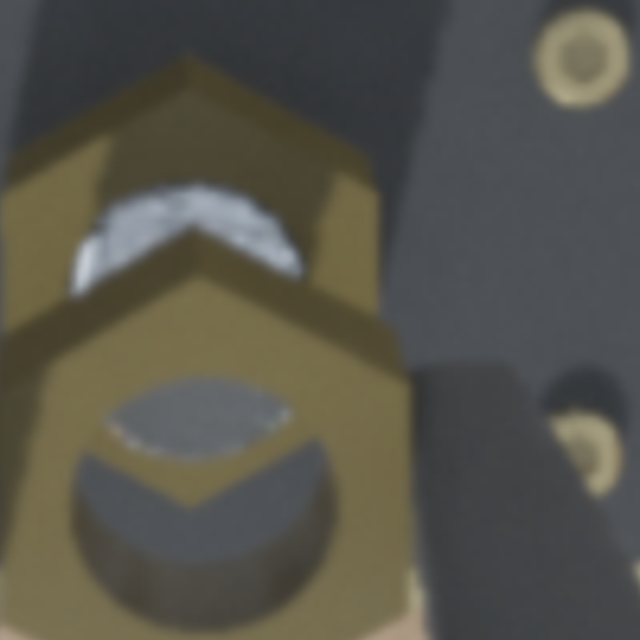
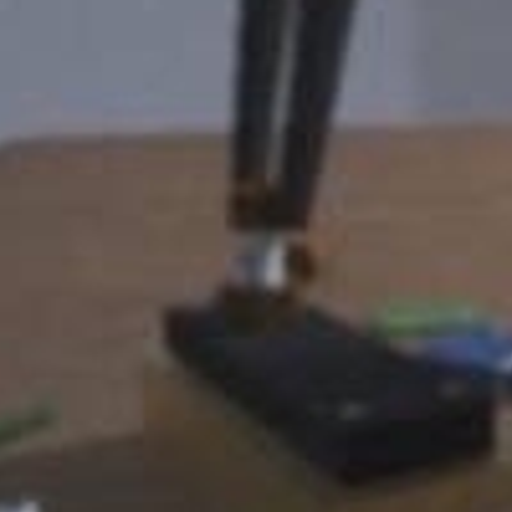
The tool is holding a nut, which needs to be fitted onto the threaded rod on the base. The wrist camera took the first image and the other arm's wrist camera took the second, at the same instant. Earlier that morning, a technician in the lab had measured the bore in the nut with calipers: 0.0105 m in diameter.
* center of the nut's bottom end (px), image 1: [198, 440]
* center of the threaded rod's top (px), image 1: [192, 348]
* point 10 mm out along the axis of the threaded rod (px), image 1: [196, 412]
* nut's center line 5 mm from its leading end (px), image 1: [201, 478]
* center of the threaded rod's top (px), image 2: [256, 242]
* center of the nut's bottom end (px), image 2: [269, 227]
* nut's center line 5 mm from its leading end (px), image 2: [269, 203]
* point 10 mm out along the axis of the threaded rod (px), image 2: [254, 194]
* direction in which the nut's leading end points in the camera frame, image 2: [0.02, 0.98, 0.20]
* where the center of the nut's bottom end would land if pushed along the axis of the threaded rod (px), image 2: [270, 240]
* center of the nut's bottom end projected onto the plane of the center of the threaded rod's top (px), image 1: [197, 422]
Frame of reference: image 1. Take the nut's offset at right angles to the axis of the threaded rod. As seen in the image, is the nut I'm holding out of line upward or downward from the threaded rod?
downward
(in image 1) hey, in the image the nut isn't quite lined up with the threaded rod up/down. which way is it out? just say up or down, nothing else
down
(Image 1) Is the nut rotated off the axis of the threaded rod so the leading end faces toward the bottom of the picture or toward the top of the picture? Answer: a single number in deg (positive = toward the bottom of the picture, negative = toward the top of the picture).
-2
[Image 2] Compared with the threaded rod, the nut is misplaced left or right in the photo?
Right
